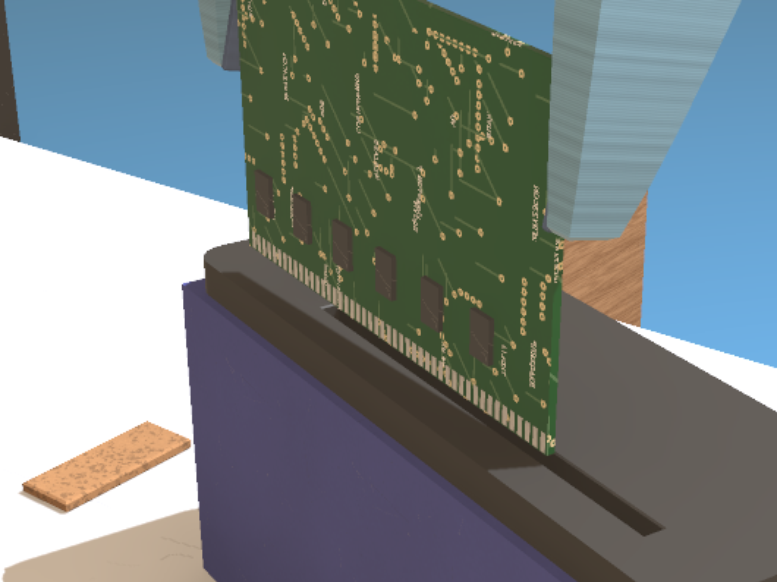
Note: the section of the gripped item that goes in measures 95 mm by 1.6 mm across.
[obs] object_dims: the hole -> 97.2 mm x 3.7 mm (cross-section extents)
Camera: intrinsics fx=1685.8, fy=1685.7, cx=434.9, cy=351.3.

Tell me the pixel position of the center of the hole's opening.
(471, 403)

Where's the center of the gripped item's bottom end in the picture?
(384, 338)

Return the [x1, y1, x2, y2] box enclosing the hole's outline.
[323, 303, 661, 533]

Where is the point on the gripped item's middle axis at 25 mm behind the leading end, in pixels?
(383, 209)

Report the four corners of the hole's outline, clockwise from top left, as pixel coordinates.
(323, 308), (340, 303), (661, 526), (642, 533)

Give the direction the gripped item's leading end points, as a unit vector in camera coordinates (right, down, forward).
[0.00, 0.88, 0.48]

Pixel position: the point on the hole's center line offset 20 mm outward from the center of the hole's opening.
(471, 295)

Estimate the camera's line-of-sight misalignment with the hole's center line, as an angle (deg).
62°

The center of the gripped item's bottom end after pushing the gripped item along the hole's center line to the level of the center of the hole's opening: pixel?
(385, 357)

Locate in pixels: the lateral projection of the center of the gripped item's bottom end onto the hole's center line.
(471, 384)

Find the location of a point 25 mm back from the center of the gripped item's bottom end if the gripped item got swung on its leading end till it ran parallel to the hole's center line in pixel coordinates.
(382, 206)

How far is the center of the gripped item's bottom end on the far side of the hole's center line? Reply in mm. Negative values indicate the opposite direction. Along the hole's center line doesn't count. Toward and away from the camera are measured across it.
18

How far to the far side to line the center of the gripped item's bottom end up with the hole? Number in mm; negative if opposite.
-18

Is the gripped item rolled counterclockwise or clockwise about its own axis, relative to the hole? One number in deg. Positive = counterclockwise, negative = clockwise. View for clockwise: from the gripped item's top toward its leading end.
2

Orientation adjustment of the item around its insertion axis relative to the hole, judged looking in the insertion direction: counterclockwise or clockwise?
clockwise

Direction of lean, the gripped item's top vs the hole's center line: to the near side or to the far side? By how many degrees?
near side, 3°
